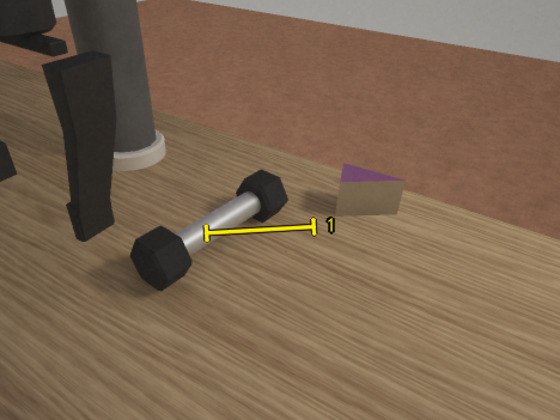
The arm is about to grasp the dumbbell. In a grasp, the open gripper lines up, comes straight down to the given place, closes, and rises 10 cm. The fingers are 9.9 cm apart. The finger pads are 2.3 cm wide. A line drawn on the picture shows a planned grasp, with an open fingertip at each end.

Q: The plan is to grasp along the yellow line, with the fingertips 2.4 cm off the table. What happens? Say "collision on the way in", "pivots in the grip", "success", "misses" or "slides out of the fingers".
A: collision on the way in
